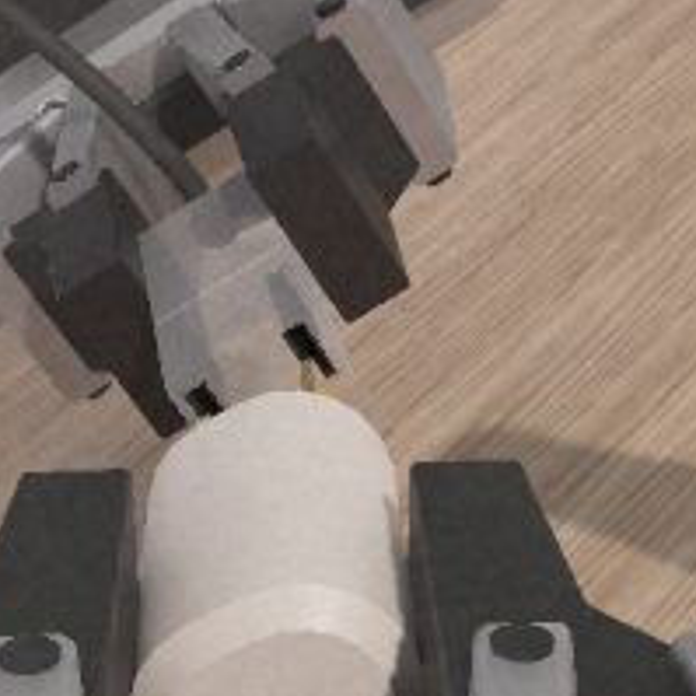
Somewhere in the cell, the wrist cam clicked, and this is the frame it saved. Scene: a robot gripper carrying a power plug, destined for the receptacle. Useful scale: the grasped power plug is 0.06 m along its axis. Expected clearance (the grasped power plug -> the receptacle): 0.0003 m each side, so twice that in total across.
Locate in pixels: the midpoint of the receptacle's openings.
[260, 383]
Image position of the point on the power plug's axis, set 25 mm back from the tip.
[271, 519]
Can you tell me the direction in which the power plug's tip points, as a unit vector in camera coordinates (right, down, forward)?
[-0.02, -0.51, 0.86]
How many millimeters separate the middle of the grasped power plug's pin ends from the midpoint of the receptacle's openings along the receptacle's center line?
7.6 mm
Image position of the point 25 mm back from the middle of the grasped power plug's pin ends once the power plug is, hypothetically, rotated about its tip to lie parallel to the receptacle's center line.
[301, 523]
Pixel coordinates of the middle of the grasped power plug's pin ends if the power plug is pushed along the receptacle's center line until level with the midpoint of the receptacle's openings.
[260, 382]
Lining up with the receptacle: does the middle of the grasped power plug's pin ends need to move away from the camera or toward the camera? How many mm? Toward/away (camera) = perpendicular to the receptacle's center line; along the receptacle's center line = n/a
0.2 mm away
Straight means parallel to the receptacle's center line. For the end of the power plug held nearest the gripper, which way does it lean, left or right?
left
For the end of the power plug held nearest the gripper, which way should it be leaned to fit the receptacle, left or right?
right
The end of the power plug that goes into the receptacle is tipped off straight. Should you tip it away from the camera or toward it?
toward
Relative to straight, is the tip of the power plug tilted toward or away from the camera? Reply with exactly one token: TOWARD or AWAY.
AWAY
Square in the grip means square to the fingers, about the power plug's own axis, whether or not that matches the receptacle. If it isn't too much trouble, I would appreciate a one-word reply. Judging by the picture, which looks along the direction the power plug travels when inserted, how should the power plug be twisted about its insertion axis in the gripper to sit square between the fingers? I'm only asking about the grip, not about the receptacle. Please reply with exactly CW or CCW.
CW
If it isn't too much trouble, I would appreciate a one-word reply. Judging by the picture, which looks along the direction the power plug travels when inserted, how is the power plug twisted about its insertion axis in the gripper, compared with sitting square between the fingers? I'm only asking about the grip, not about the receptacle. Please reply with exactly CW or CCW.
CCW
